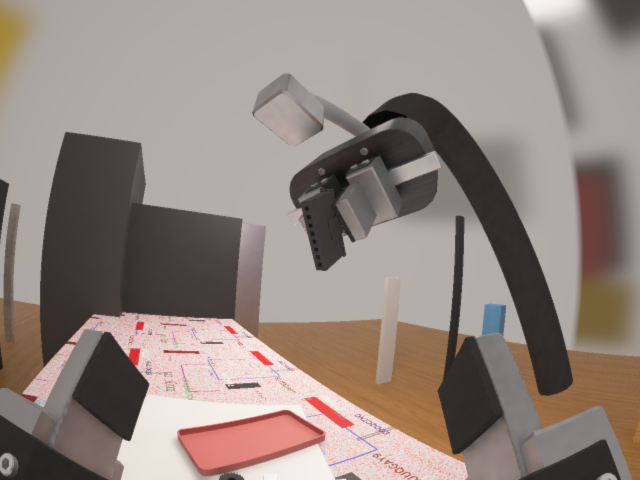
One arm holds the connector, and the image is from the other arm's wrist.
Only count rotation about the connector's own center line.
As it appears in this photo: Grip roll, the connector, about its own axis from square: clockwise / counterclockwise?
Clockwise

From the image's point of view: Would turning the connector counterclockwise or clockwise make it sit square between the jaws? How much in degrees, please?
Counterclockwise, 15°

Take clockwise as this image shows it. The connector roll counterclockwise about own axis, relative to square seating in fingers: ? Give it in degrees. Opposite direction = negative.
-15

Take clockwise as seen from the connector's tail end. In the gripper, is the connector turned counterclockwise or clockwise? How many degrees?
Counterclockwise, 15°
